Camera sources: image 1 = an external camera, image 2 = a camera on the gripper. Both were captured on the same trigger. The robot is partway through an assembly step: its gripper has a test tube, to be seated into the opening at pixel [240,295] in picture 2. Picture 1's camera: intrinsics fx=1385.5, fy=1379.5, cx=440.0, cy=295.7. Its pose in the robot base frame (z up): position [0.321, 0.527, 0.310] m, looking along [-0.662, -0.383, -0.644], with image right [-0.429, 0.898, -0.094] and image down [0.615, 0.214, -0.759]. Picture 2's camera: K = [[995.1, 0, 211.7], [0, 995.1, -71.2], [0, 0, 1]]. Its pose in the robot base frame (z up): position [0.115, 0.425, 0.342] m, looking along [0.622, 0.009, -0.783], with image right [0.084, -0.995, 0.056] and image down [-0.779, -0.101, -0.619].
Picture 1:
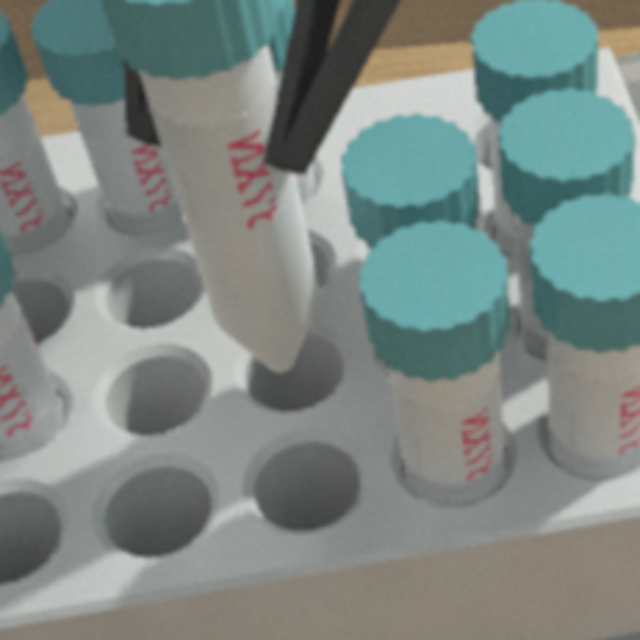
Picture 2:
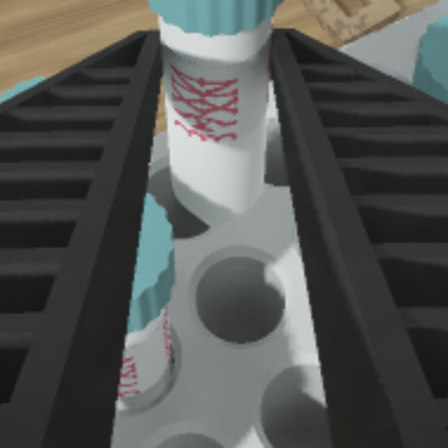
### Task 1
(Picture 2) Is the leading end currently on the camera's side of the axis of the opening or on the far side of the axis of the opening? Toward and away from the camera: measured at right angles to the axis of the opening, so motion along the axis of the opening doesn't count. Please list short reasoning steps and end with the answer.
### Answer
Picture 2: leading end at [218, 219], opening at [240, 295]
Picture 1: leading end at [281, 362], opening at [292, 365]
Let g be the gap along the axis, d the offset away from picture 2's camera, and s the offset to the right in picture 2
s ≈ -4.2 mm
In picture 2 it looks 13.4 mm out along the axis: 0.42 g + 0.91 d + 0.02 s = 13.4
In picture 1 it looks 1.0 mm out along the axis: 0.65 g - 0.62 d + 0.44 s = 1.0
Solving: g = 12.9 mm, d = 8.9 mm
=> Far side

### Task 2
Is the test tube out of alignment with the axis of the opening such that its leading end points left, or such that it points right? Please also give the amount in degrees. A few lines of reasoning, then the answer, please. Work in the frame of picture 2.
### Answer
Leading end at [218, 219]
50 mm back along its center line: [216, 56]
If it were straight, that would be at [216, 56]
The difference has a component of 0.0 px right
At about 6.45 px/mm, that's 0.0 / 6.45 = 0.0 mm
Its tail end leans asin(0.0 / 50) = 0° that way
=> 0 deg
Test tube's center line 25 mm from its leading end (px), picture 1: [254, 257]
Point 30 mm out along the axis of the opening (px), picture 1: [264, 247]
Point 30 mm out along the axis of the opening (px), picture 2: [241, 216]
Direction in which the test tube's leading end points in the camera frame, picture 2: [0.01, 0.71, 0.70]
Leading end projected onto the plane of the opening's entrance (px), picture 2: [219, 252]
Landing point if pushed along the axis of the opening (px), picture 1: [293, 410]
